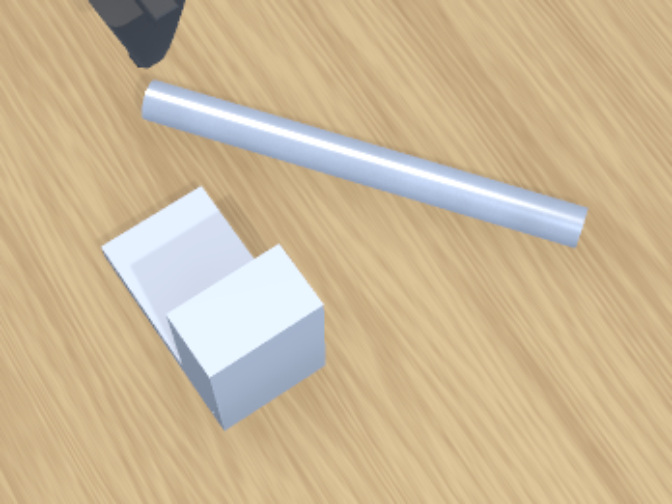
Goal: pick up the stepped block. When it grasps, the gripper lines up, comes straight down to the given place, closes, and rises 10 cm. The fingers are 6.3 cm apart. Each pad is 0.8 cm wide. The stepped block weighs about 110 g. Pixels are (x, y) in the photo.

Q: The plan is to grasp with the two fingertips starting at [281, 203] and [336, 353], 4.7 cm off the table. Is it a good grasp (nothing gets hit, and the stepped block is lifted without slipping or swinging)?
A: No.
